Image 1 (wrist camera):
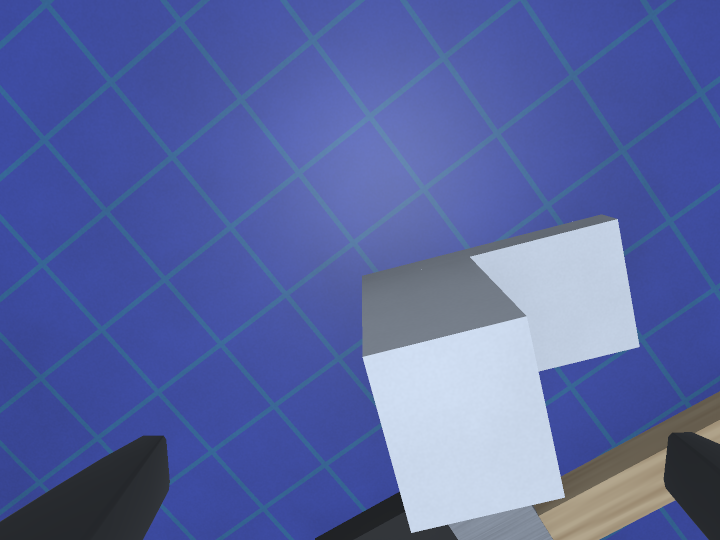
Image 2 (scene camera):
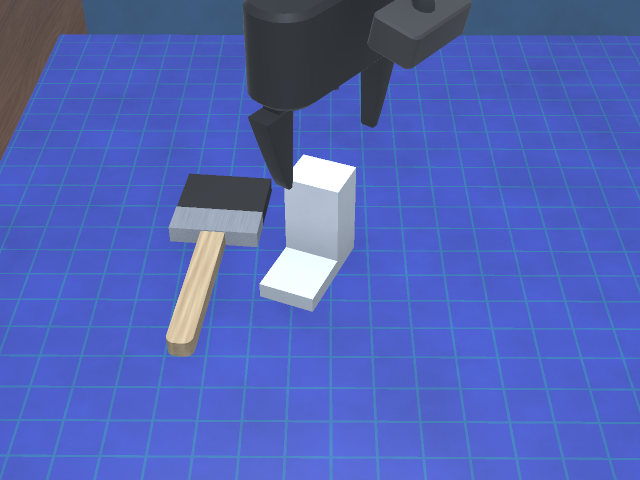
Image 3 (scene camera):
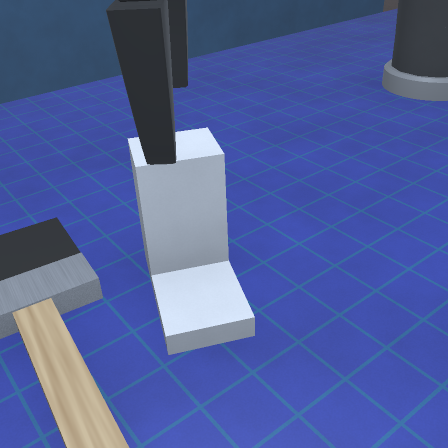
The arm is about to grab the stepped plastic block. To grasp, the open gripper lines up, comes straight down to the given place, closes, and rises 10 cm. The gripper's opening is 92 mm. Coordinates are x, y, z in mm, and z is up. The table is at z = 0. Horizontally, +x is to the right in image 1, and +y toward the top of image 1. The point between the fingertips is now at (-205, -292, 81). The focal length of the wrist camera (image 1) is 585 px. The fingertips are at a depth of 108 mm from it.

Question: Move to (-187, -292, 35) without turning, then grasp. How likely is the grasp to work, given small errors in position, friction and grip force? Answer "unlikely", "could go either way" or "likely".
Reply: likely
